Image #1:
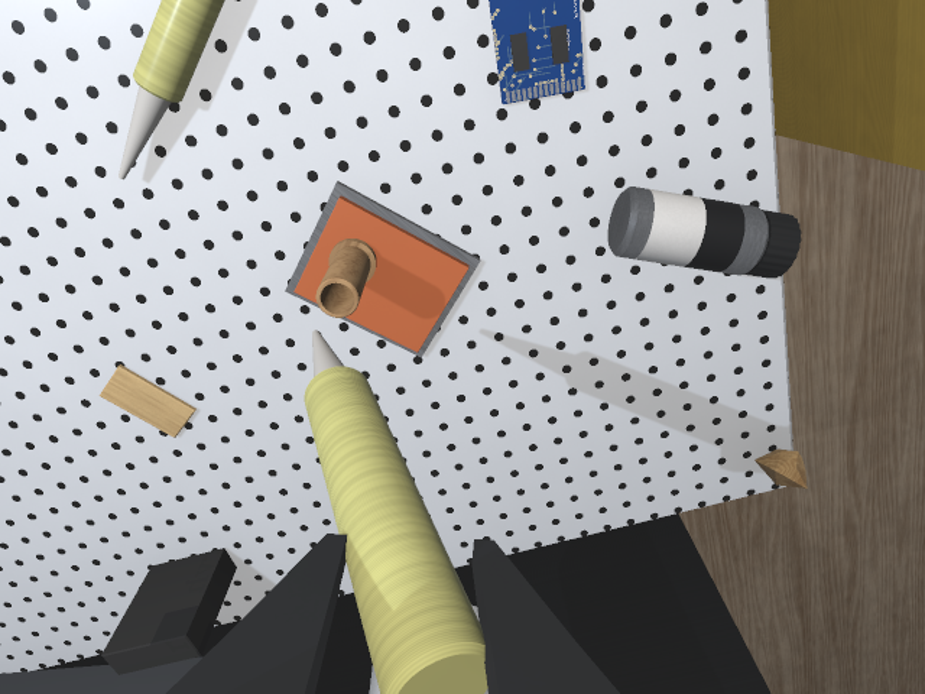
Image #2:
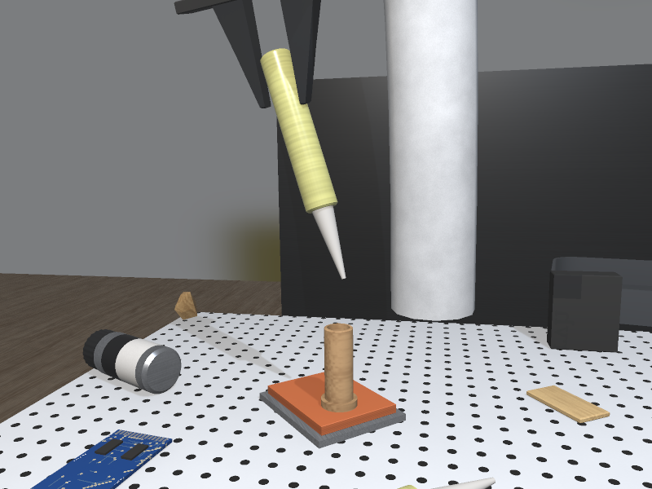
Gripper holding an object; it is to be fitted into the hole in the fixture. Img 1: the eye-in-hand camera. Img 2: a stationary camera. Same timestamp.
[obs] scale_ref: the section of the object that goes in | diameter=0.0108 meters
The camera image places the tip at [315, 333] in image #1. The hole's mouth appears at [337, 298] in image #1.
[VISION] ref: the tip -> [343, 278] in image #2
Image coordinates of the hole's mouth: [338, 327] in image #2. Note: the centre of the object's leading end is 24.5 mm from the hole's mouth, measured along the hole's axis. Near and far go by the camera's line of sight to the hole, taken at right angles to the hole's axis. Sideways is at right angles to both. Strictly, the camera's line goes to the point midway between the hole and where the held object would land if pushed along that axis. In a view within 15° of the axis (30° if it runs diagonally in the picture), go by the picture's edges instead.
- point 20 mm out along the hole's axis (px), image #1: [326, 323]
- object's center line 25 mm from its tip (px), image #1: [329, 373]
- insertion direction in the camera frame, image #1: [-0.03, -0.45, 0.90]
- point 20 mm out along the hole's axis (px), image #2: [338, 287]
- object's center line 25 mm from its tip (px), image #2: [328, 229]
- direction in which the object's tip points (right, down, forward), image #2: [0.29, 0.96, -0.04]
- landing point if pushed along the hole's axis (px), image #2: [344, 327]
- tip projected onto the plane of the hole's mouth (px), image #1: [329, 301]
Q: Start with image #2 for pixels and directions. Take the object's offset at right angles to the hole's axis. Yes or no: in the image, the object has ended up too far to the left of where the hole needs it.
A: No
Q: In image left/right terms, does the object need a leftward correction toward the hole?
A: Yes
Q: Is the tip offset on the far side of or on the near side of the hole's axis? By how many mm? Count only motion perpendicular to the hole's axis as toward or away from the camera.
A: 0.2 mm to the near side
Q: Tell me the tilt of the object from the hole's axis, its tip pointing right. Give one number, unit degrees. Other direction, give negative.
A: 17
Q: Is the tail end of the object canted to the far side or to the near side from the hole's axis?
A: far side
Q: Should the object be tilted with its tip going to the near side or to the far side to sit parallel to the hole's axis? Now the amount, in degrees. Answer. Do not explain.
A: 10 degrees to the far side
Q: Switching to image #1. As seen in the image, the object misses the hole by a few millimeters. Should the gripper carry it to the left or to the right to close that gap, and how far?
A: To the right, 1.9 mm
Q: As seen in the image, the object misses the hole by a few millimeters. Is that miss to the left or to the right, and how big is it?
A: To the left, 1.9 mm
